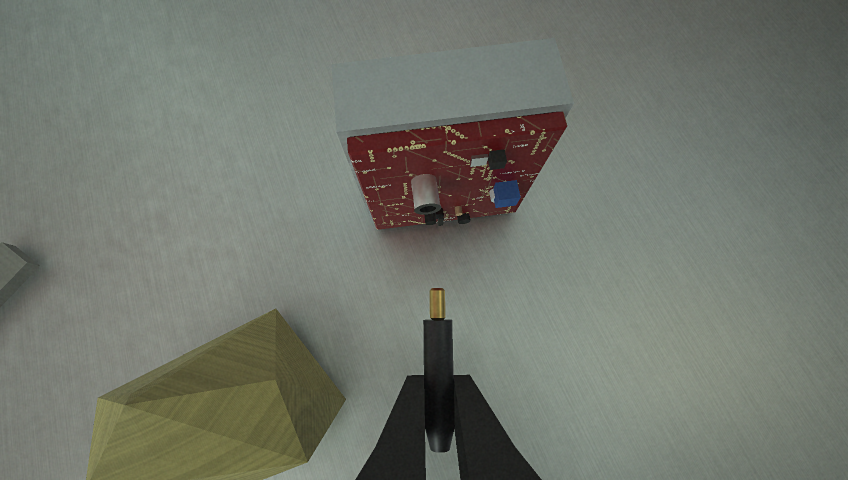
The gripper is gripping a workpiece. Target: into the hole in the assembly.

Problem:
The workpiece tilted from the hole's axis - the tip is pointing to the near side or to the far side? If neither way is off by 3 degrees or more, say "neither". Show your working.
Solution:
If it were straight, the workpiece would be seen about 80° from end-on
It's seen about 89° from end-on
Its rear end leans 89 - 80 = 9° to the far side, so its tip points to the near side
Final answer: Near side
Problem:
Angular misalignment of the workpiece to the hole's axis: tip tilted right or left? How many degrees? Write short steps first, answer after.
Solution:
Tip at [437, 288]
50 mm back along its center line: [439, 439]
If it were straight, that would be at [459, 444]
The difference has a component of 19.3 px left
At about 3.09 px/mm, that's 19.3 / 3.09 = 6.2 mm
Its rear end leans asin(6.2 / 50) = 7° that way, so its tip points right
Final answer: Right, 7 degrees
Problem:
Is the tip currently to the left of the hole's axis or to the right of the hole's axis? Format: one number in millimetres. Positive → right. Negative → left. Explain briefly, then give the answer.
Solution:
Tip at [437, 288], hole at [427, 209]
Gap along the axis ≈ 29.5 mm
Pushed straight in, it lands at [426, 210]
Its miss has a component of 1.9 px left
Scale that way ≈ 2.68 px/mm
Offset = 1.9 / 2.68 = 0.7 mm
Final answer: -0.7
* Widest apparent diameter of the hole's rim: 16 px
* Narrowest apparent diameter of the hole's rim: 6 px
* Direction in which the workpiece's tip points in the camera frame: [-0.01, -0.99, 0.15]
